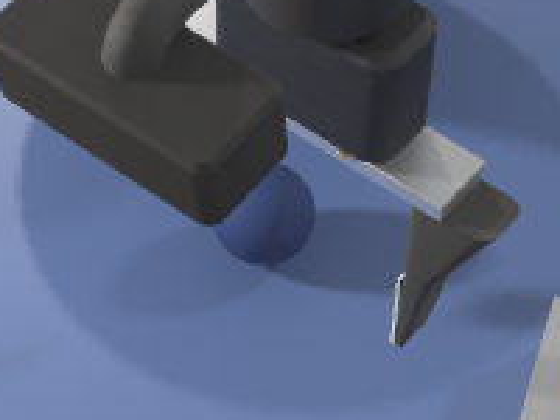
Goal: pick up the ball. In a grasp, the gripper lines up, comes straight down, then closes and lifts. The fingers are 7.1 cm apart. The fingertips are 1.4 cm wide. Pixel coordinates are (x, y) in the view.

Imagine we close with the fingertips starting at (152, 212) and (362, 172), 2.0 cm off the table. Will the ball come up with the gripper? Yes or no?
Yes
